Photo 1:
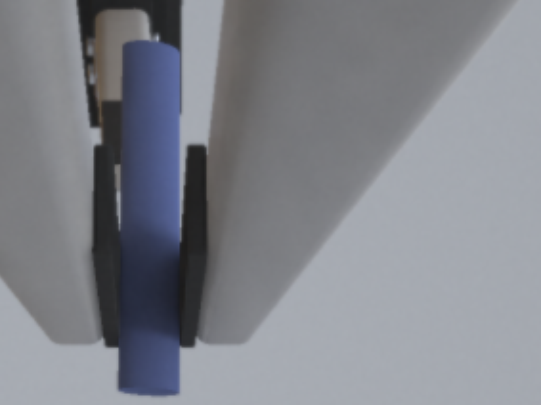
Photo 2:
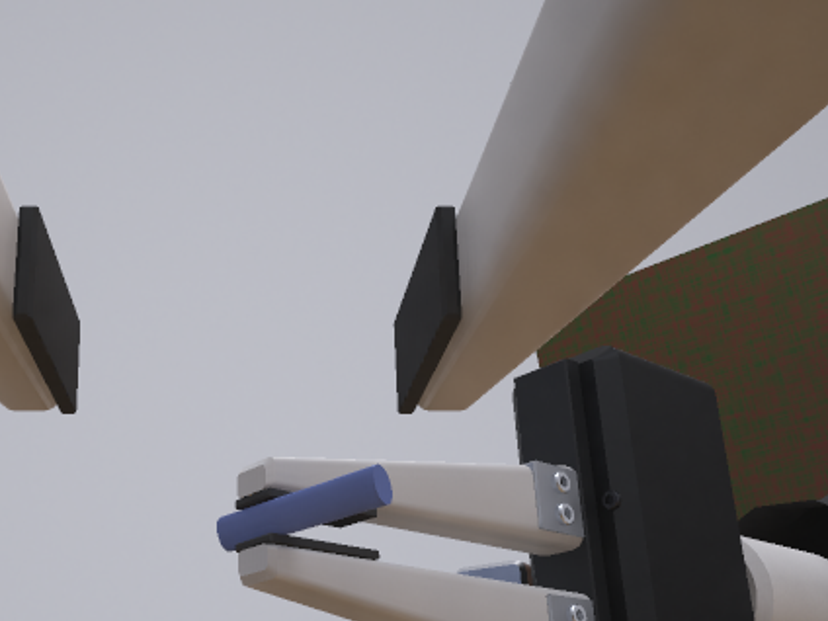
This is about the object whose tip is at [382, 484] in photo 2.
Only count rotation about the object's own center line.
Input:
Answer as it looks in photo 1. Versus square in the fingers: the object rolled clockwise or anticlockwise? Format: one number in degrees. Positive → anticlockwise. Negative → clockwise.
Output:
-17.4
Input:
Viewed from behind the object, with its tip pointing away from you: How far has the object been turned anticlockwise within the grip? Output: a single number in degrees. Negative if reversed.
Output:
-17.4
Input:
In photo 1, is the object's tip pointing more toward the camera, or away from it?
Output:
Away
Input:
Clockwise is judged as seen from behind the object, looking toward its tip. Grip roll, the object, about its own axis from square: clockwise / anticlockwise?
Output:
Clockwise
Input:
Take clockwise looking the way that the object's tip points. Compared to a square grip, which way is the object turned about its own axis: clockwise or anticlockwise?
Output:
Clockwise
